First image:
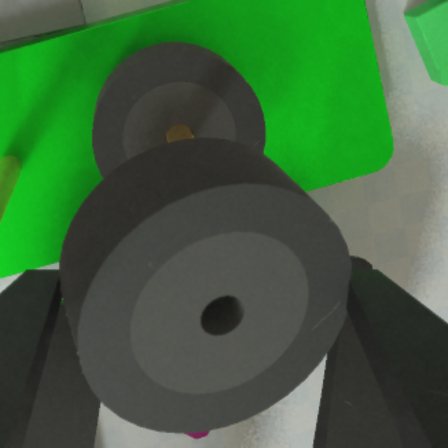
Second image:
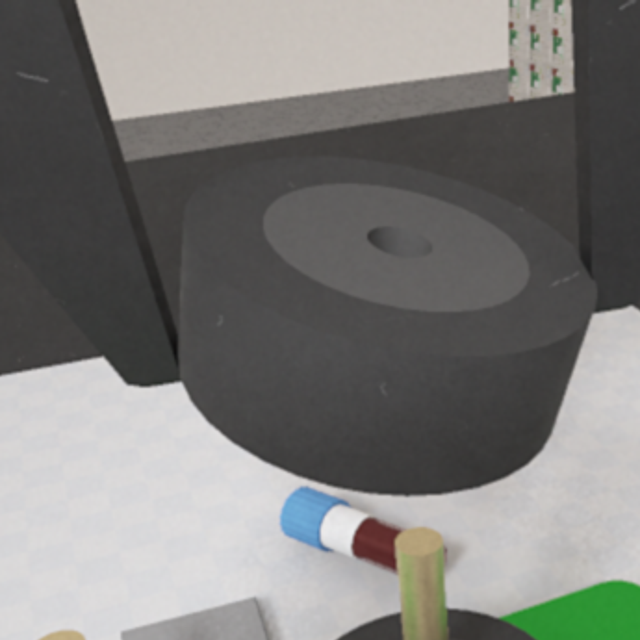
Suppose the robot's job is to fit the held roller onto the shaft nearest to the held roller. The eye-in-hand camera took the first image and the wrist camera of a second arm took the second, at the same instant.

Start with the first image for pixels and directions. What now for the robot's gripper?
Swing the held roller's tail end 10.2° left and 11.5° towards the camera, pivoting on its leading end. Move the held roller 6 mm right and 4 mm towards the camera. Then guide it straight on.
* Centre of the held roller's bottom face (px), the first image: x=185, y=254
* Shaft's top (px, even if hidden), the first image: x=193, y=177
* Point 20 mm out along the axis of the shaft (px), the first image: x=202, y=205
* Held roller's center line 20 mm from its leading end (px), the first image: x=220, y=312
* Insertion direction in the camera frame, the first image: [-0.08, -0.21, 0.97]
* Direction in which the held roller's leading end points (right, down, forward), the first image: [-0.30, -0.34, 0.89]
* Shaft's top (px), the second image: x=419, y=541
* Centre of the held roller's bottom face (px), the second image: x=374, y=376
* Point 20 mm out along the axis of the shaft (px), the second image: x=412, y=436
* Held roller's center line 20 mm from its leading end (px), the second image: x=399, y=247
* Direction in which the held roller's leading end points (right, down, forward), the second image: [-0.23, 0.78, 0.58]
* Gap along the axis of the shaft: 34 mm
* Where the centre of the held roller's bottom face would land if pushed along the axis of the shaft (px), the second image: x=391, y=564
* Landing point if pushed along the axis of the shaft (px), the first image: x=172, y=197
